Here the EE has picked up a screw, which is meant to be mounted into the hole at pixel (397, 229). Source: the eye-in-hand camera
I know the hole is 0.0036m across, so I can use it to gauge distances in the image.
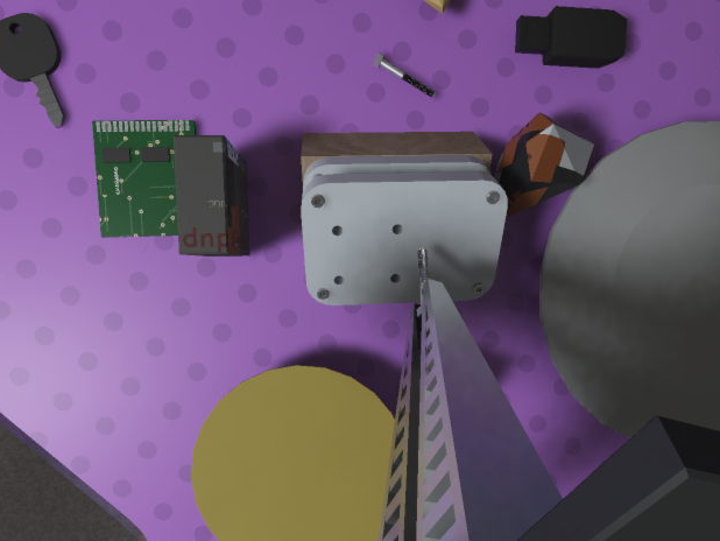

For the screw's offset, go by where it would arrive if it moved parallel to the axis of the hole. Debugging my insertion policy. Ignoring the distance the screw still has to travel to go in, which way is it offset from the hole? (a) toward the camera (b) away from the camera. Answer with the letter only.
b
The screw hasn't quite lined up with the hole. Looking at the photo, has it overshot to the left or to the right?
It has overshot to the right.
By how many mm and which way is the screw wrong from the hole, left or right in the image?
5.5 mm right
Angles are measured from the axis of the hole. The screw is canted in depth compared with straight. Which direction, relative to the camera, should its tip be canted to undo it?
Away from the camera
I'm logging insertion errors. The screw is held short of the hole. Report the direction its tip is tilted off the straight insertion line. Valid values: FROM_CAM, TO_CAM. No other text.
TO_CAM
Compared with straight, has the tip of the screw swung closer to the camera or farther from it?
closer
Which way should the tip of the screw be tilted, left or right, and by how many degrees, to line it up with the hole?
Left, 10 degrees
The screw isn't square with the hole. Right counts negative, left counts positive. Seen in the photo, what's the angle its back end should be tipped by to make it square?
-10°
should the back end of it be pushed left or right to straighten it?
right
